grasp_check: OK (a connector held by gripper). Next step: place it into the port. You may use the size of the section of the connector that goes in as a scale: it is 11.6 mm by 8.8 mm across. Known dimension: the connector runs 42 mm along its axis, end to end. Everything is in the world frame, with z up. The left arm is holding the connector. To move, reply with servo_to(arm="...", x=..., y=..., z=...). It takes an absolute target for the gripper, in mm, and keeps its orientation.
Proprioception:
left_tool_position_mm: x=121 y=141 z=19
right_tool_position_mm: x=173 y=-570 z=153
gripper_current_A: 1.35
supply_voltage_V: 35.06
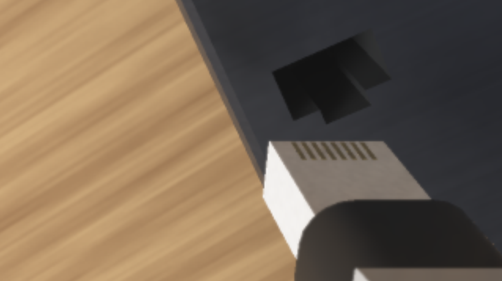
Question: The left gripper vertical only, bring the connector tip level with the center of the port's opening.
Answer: servo_to(arm="left", x=121, y=141, z=4)
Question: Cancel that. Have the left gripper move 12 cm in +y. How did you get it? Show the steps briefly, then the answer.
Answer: Now at x=121 y=141 z=19
Move by x=0 y=120 z=0
x: 121 + 0 = 121
y: 141 + 120 = 261
z: 19 + 0 = 19
So: servo_to(arm="left", x=121, y=261, z=19)
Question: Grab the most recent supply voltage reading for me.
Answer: 35.06 V
